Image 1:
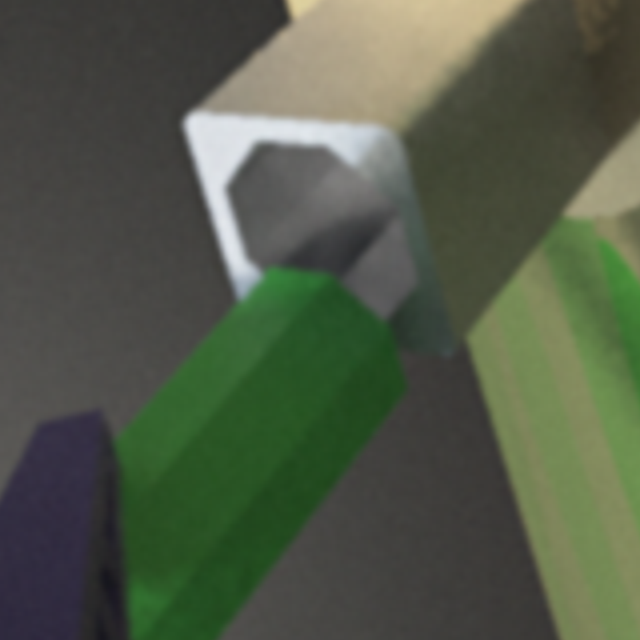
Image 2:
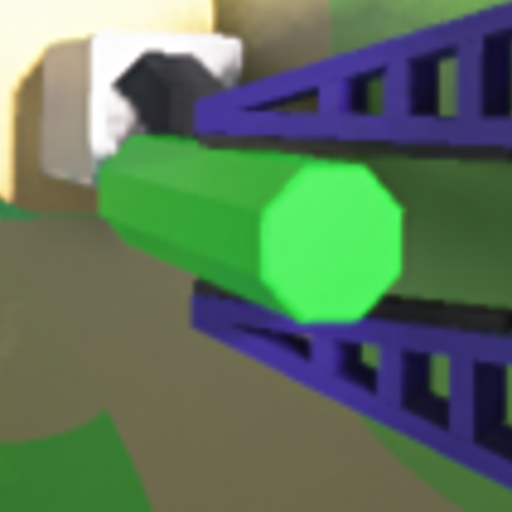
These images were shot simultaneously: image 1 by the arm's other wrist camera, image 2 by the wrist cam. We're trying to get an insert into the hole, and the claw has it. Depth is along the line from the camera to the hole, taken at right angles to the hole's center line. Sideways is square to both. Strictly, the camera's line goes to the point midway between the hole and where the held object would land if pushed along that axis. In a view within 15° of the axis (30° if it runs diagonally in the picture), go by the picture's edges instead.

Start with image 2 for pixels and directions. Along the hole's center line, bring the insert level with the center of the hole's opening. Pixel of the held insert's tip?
(150, 189)
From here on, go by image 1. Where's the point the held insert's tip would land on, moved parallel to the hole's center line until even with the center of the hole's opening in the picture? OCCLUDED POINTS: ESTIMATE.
(328, 340)
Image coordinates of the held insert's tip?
(326, 342)
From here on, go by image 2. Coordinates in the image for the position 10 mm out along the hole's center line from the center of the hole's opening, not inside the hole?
(197, 113)
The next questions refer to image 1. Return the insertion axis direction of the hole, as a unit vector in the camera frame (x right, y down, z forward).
[0.57, -0.40, 0.72]
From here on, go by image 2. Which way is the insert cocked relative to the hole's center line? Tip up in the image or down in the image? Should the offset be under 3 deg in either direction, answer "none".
none
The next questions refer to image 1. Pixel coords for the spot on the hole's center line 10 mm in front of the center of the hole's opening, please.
(238, 318)
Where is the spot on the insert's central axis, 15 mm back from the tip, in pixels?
(209, 483)
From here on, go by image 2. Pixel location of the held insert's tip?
(151, 190)
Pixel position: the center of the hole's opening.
(167, 111)
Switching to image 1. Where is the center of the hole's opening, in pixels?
(318, 233)
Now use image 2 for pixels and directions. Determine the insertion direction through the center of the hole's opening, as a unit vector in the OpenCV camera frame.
[-0.38, 0.00, 0.92]
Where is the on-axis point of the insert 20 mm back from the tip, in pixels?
(214, 208)
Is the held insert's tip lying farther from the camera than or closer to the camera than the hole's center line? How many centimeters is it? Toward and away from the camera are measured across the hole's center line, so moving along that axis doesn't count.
0.06 cm closer
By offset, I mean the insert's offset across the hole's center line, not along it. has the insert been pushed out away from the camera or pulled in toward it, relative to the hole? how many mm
pulled in toward the camera, 0.6 mm
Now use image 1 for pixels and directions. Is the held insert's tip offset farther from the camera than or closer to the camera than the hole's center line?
farther
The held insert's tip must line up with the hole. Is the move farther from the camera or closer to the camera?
closer
